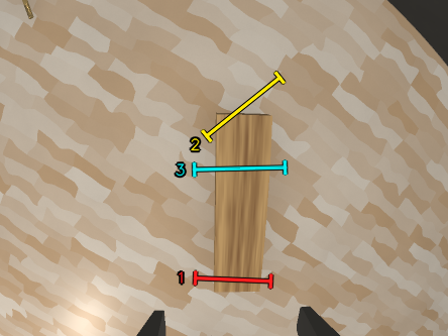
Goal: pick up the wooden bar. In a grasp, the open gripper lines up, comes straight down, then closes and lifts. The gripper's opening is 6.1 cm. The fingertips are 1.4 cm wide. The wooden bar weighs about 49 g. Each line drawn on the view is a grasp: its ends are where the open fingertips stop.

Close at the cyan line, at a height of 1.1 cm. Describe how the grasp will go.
It's held firmly, and lifts cleanly.
